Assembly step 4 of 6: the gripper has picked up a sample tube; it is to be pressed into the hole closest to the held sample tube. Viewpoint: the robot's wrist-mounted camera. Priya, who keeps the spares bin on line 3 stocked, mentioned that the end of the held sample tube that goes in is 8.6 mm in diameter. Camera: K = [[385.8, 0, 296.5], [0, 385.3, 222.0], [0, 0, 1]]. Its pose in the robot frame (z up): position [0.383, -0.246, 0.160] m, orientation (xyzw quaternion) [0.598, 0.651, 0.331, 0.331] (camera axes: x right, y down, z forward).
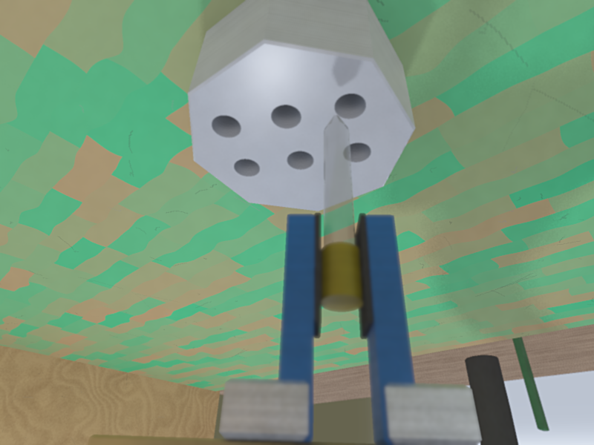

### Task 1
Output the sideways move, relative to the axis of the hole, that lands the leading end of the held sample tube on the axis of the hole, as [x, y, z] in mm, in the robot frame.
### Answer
[2.8, 6.0, 0.0]
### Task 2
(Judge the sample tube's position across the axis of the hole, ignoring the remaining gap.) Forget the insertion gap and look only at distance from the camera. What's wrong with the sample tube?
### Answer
Too close to the camera.
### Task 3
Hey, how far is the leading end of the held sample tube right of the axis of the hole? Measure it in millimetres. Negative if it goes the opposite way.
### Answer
-5.3
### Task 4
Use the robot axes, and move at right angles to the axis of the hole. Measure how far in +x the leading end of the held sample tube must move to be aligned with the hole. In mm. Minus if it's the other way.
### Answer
2.8
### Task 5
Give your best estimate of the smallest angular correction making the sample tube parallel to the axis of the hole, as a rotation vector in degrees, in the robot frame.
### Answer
[0, 1, 0]
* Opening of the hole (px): [350, 106]
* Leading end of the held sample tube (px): [335, 117]
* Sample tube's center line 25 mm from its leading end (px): [337, 169]
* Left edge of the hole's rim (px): [334, 107]
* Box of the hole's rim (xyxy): [334, 93, 366, 118]
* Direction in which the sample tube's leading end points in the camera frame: [0.04, -0.81, 0.58]
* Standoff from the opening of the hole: 10.0 mm
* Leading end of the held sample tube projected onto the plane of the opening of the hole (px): [335, 99]
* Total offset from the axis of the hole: 6.7 mm
